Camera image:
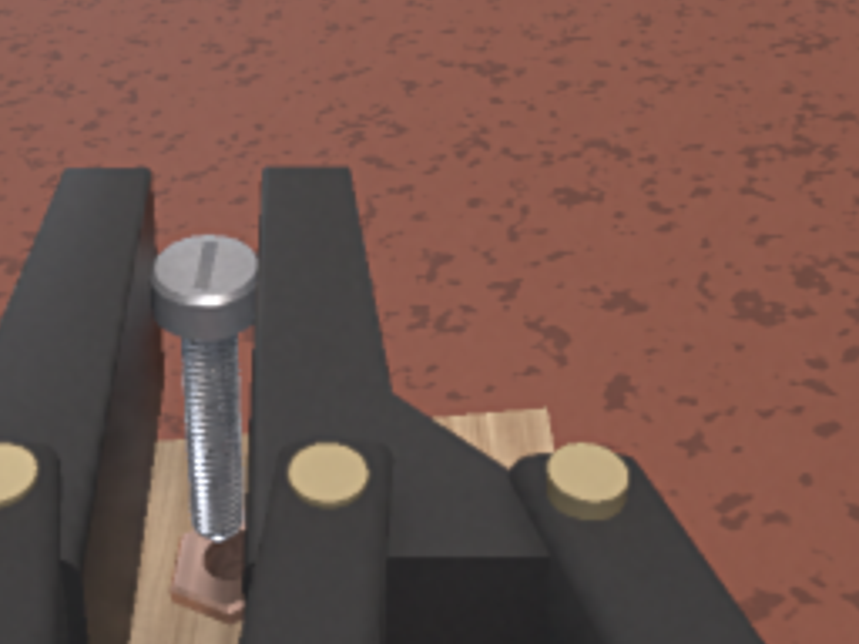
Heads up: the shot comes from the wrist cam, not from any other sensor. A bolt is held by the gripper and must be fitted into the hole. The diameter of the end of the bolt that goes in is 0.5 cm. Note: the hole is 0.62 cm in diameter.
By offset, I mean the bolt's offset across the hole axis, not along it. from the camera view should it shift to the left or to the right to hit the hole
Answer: to the right

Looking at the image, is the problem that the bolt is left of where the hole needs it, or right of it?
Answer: It's left of it.

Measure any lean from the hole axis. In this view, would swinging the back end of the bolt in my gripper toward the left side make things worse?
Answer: No

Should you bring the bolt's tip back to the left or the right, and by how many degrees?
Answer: The right, 7°

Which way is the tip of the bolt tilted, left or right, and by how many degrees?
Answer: Left, 7 degrees

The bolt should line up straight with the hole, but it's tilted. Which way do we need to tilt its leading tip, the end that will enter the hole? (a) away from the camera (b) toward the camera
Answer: b

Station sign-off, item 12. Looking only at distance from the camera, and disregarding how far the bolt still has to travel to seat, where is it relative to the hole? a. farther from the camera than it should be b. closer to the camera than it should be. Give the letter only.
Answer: a

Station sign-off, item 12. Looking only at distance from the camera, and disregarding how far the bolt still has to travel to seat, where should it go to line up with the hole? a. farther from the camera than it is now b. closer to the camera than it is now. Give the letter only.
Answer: b
